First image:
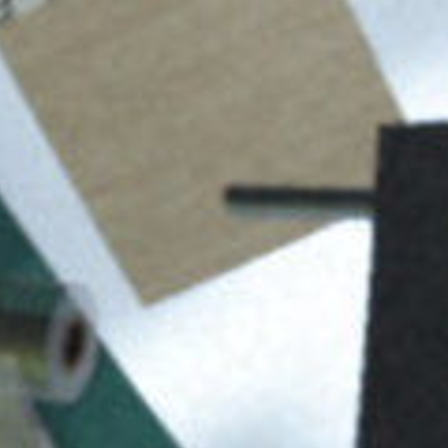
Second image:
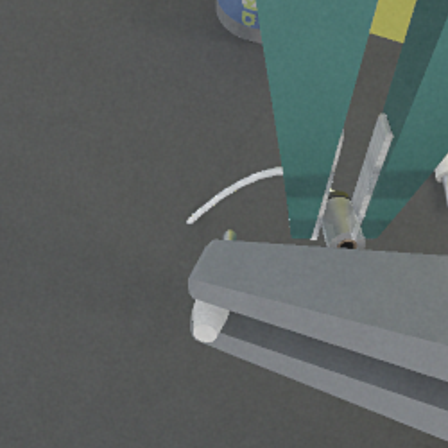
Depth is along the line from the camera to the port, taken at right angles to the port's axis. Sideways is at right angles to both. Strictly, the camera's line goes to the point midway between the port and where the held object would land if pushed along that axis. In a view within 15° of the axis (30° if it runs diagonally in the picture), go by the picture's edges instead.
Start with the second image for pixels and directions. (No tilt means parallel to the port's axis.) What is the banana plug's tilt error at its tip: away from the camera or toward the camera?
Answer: The tip is off by 5° away from the camera.
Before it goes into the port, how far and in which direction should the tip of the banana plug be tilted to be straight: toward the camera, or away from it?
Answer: 5° toward the camera
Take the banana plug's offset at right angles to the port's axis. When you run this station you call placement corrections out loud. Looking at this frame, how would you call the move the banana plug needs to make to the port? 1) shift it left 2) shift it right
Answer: 2
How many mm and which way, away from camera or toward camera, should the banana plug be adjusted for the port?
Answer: 14 mm away from the camera.
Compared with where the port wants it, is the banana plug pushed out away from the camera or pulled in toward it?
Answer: Pulled in
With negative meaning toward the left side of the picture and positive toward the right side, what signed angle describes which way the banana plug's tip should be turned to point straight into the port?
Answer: -8°
